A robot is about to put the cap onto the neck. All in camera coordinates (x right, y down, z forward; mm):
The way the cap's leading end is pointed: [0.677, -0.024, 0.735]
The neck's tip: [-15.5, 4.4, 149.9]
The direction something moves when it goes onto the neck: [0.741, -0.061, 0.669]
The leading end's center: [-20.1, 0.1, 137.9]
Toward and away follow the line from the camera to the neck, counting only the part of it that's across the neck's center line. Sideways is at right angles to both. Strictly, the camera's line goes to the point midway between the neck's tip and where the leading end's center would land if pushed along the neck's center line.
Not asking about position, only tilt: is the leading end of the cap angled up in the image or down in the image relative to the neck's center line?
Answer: Down
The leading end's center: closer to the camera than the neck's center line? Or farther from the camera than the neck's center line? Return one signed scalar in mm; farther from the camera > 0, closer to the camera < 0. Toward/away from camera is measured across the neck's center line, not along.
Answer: -6.1
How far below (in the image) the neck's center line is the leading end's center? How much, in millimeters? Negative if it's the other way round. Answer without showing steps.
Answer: -4.6
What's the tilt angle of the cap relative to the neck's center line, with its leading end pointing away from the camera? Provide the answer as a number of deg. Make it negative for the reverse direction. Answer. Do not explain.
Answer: 5.4
